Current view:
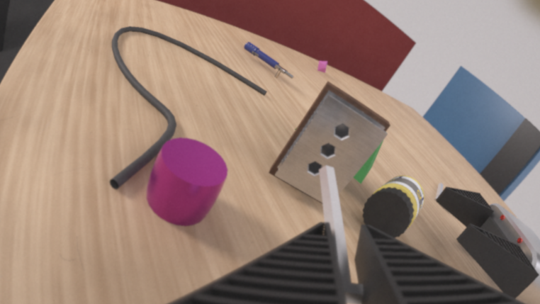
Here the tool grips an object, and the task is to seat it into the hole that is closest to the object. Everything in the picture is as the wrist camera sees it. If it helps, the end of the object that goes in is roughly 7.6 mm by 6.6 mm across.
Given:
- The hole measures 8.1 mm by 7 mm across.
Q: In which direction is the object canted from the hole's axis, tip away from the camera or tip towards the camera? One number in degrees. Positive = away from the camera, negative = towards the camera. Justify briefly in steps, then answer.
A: If it were straight, the object would be seen about 29° from end-on
It's seen about 38° from end-on
Its rear end leans 38 - 29 = 9° away from the camera, so its tip points towards the camera
So: -9
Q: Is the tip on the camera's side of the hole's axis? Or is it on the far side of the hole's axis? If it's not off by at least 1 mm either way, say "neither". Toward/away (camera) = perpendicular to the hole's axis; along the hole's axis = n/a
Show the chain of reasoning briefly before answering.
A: Tip at (326, 171), hole at (328, 150)
Gap along the axis ≈ 27.8 mm
Pushed straight in, it lands at (327, 145)
Its miss has a component of 5.6 px towards the camera
Scale that way ≈ 1.72 px/mm
Offset = 5.6 / 1.72 = 3.3 mm
So: Camera's side
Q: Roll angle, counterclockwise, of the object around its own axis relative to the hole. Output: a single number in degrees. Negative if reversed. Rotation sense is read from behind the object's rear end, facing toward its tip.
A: 10
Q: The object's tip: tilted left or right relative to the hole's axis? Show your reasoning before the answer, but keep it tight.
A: Tip at (326, 171)
30 mm back along its center line: (333, 221)
If it were straight, that would be at (324, 212)
The difference has a component of 9.8 px right
At about 2.72 px/mm, that's 9.8 / 2.72 = 3.6 mm
Its rear end leans asin(3.6 / 30) = 7° that way, so its tip points left
So: Left
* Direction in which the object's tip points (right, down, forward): [0.04, -0.59, 0.80]
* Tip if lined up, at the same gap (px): (326, 177)
